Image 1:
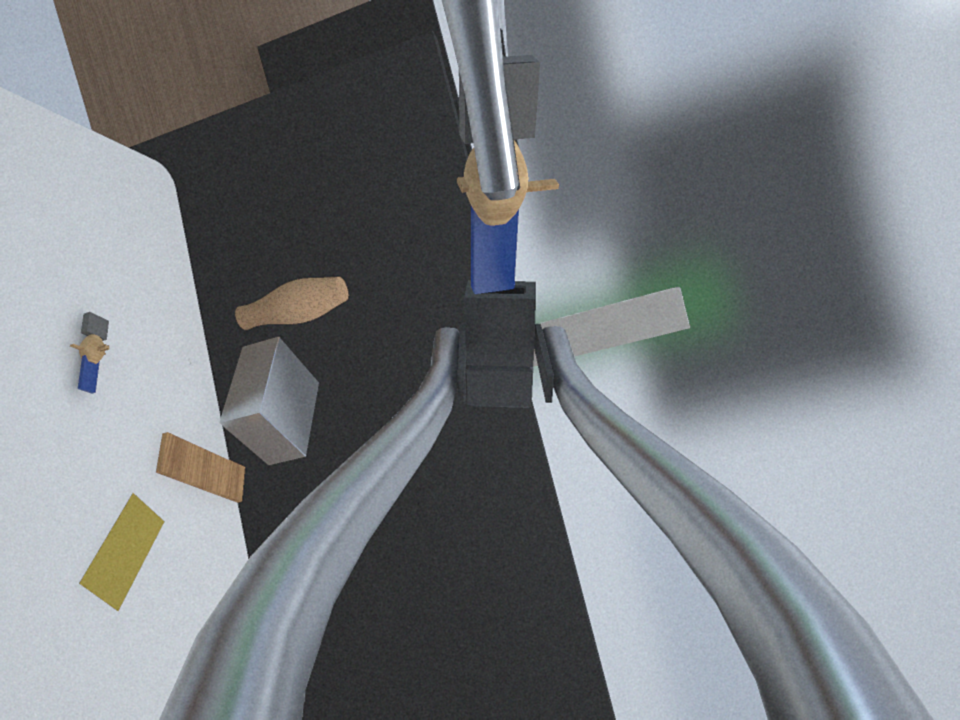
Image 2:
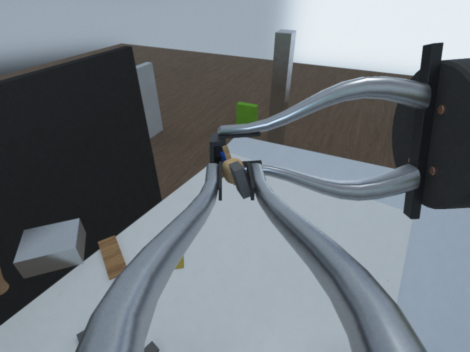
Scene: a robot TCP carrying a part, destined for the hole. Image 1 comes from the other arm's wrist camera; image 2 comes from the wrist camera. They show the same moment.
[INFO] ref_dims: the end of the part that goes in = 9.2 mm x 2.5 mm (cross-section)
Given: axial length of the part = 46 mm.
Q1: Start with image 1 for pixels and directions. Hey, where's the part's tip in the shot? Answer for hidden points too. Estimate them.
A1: (492, 288)
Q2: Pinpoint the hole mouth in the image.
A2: (500, 289)
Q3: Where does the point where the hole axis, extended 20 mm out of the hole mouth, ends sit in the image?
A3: (501, 201)
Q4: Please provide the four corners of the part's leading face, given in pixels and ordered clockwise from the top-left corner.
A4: (472, 287), (510, 282), (513, 288), (474, 294)
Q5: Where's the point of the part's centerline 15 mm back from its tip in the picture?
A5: (494, 227)
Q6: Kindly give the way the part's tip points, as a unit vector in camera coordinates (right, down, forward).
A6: [-0.01, 0.74, 0.67]
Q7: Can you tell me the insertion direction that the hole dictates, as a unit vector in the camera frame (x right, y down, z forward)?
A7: [0.02, 0.85, 0.53]
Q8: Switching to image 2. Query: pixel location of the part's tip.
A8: (224, 159)
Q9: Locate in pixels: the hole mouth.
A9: (217, 155)
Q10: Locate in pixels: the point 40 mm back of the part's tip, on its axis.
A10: (240, 179)
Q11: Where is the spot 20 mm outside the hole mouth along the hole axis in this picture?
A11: (217, 165)
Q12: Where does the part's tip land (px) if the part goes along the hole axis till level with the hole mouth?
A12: (224, 158)
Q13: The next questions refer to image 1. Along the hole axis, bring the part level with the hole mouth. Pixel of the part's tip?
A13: (492, 296)
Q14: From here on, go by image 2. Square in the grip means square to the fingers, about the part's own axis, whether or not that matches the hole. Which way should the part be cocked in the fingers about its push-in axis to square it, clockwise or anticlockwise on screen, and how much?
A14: clockwise, 18°
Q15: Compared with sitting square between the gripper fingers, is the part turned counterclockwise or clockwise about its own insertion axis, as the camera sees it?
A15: Counterclockwise
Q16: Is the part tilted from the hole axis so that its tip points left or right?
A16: left
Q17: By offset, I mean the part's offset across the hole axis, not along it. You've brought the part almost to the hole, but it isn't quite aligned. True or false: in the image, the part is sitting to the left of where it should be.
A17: False
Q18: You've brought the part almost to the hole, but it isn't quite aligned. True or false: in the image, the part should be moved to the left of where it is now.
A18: True
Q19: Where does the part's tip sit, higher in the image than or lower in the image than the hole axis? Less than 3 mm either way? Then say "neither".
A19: neither
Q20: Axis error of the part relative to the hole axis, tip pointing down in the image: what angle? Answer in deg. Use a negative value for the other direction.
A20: 2
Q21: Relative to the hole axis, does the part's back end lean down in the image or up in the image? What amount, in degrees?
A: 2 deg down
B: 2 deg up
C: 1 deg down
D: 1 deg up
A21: B
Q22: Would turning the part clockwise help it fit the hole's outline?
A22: Yes.
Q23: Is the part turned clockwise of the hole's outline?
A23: No.
